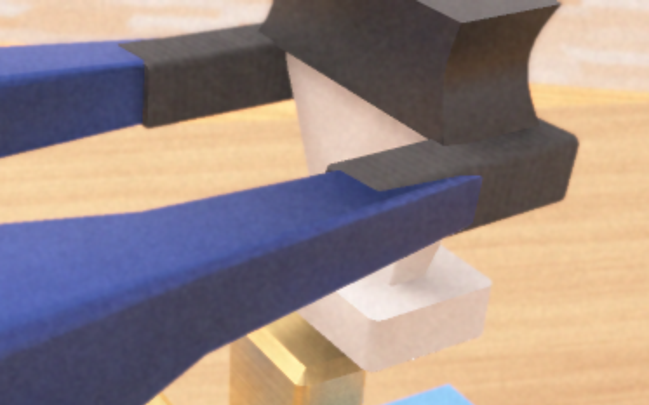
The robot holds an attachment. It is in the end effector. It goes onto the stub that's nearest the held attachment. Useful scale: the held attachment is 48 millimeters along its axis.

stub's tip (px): (298, 329)
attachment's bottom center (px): (365, 304)
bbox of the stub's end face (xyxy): [243, 294, 355, 367]
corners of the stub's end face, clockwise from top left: (243, 306), (291, 294), (355, 352), (305, 367)
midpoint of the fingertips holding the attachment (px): (429, 101)
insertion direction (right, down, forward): [-0.04, 0.76, 0.65]
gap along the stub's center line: 0.0053 m
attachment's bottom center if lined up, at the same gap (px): (300, 299)
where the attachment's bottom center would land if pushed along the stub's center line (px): (362, 334)
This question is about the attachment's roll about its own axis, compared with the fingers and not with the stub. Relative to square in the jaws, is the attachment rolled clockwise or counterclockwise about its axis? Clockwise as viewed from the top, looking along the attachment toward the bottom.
clockwise
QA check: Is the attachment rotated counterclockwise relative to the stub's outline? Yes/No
Yes
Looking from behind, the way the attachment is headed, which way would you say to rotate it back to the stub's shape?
Clockwise.
